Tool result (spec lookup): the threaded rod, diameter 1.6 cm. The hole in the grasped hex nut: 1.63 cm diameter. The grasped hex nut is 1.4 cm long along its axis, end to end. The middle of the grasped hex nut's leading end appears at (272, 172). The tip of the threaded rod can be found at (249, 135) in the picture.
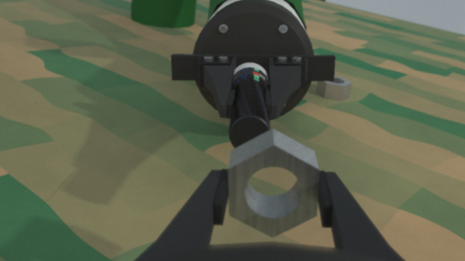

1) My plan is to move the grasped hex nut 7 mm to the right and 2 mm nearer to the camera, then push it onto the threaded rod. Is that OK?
No. That move goes the wrong way. Shift the grasped hex nut 7 mm to the left and 2 mm nearer to the camera. Then guide it straight on.
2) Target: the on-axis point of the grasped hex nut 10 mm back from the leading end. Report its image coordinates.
(273, 187)
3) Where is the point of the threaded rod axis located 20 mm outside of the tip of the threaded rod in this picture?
(249, 156)
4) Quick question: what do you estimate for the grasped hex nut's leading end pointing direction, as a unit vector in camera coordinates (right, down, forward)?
[0.00, -0.30, 0.95]
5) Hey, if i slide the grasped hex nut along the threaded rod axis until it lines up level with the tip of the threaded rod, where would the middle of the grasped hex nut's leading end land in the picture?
(268, 138)
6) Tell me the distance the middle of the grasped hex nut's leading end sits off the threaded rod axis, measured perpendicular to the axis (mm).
7 mm
